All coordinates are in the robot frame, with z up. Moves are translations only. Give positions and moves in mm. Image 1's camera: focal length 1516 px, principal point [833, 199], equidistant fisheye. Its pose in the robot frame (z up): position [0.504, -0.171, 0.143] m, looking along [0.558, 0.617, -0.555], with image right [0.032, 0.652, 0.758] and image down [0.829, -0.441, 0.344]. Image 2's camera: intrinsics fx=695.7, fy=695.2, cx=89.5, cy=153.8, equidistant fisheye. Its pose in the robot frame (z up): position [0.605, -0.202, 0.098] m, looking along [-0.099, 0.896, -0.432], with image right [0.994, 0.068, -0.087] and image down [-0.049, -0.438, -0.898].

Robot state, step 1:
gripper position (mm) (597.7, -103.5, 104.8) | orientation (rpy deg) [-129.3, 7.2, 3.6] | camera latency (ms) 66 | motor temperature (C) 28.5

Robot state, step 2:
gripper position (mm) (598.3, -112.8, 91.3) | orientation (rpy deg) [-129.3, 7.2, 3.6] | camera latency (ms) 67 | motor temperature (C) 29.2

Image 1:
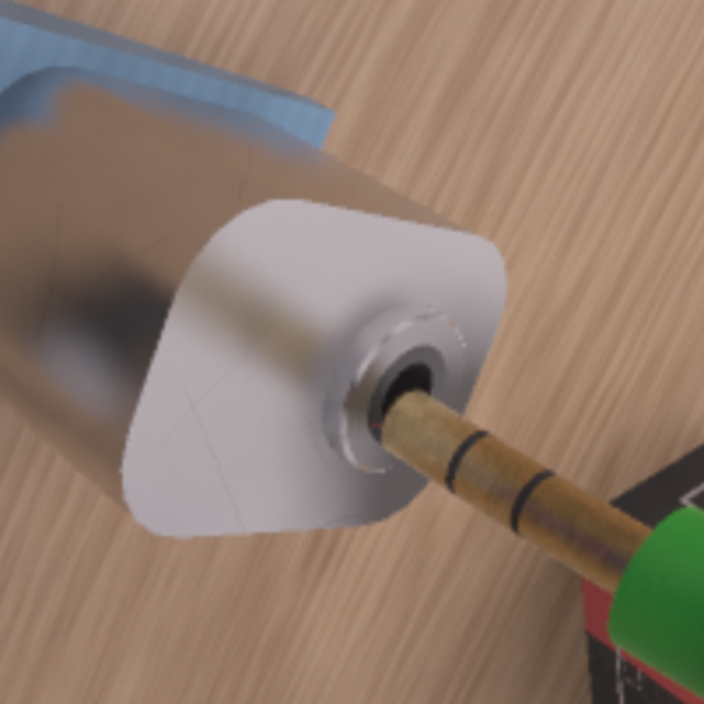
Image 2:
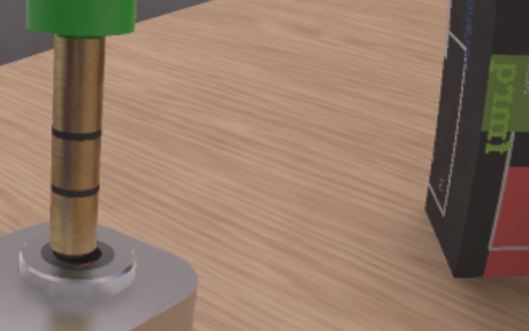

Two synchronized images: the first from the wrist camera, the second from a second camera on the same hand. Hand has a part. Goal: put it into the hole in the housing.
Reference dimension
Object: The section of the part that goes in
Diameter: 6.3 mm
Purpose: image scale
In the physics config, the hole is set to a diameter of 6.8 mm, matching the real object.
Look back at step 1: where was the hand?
(597.7, -103.5, 104.8)
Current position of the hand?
(598.3, -112.8, 91.3)
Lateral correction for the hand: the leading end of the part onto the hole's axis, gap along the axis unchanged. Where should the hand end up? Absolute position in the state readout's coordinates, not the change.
(598.7, -110.1, 90.9)
